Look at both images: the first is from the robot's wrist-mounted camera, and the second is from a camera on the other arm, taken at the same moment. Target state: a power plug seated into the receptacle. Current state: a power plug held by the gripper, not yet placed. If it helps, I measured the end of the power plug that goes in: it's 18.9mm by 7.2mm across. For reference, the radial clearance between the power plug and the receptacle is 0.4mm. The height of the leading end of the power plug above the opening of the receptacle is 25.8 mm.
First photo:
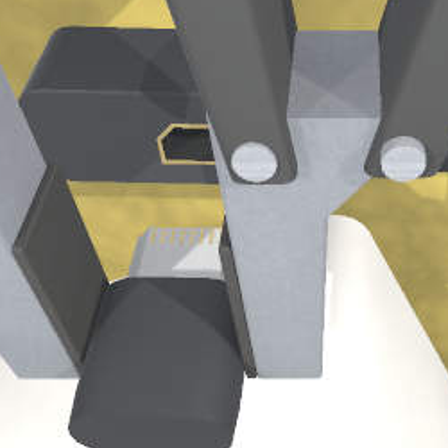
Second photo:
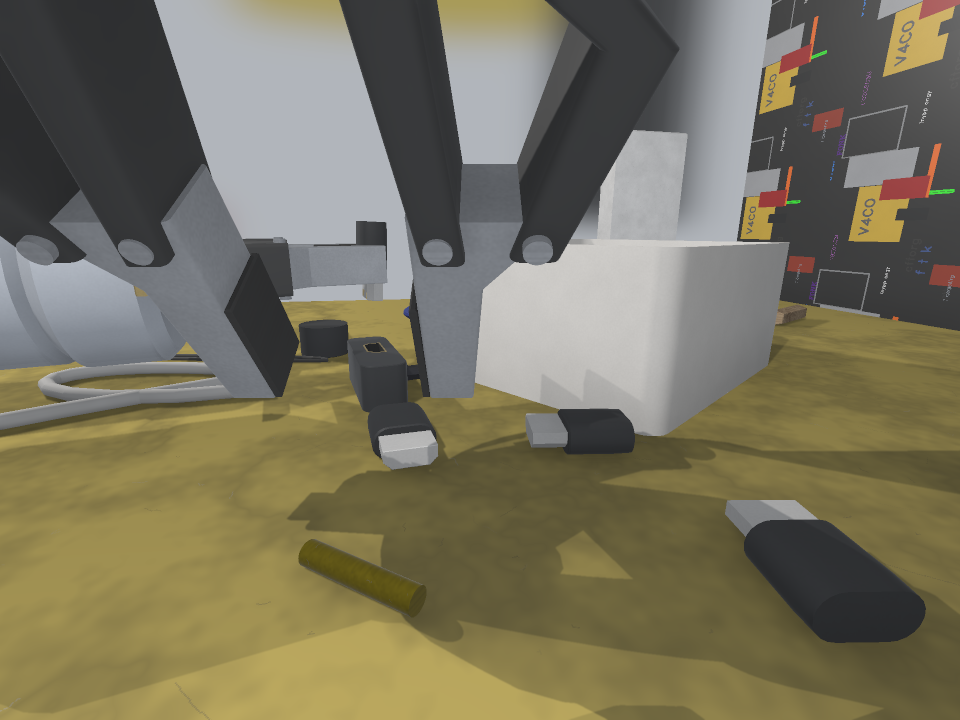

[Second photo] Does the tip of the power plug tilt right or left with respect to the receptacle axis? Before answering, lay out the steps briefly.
Tip at (371, 298)
30 mm back along its center line: (371, 237)
If it were straight, that would be at (368, 236)
The difference has a component of 2.6 px right
At about 2.09 px/mm, that's 2.6 / 2.09 = 1.2 mm
Its tail end leans asin(1.2 / 30) = 2° that way, so its tip points left
=> left
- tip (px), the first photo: (193, 241)
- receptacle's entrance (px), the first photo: (212, 145)
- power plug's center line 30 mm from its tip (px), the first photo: (160, 392)
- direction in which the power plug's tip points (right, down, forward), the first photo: [0.02, -0.81, 0.58]
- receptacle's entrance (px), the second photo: (374, 347)
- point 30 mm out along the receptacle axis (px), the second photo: (371, 289)
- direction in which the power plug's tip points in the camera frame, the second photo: [-0.05, 0.96, 0.27]
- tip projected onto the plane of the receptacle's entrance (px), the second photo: (374, 347)
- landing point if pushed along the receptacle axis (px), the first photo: (212, 146)
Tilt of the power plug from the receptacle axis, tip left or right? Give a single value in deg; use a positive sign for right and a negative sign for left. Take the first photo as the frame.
1
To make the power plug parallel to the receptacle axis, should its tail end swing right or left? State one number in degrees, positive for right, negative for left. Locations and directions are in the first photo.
1
